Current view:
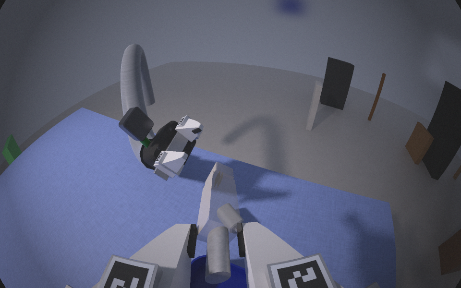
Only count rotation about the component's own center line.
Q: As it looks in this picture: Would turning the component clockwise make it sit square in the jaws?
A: no
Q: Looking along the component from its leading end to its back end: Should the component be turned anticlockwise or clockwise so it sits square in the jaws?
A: clockwise
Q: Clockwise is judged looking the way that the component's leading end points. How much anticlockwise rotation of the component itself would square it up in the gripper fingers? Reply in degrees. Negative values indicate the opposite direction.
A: 29
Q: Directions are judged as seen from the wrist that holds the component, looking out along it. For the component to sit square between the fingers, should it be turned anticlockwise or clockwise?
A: anticlockwise
